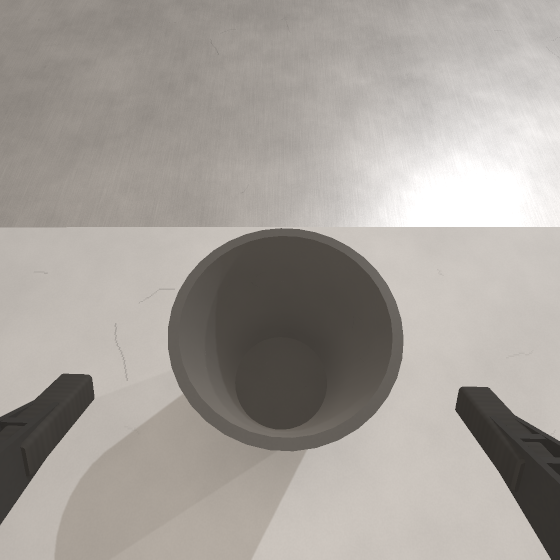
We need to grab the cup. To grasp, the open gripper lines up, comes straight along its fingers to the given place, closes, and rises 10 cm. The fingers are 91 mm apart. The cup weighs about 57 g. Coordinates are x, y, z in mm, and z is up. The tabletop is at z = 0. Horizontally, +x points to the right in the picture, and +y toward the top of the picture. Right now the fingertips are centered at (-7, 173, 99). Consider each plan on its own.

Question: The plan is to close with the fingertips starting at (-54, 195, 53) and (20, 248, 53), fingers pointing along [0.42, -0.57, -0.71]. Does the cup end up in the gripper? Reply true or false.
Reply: false

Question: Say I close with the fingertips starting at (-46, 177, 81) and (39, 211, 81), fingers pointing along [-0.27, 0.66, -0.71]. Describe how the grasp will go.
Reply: It's held firmly, and lifts cleanly.

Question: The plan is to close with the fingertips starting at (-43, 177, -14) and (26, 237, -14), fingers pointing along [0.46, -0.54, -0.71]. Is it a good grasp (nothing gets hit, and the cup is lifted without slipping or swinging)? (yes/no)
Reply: no

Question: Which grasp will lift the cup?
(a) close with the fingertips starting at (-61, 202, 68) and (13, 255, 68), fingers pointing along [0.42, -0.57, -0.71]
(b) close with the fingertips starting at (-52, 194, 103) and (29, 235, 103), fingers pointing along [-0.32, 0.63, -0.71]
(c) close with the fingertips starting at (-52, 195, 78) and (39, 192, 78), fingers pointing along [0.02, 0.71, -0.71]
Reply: (c)
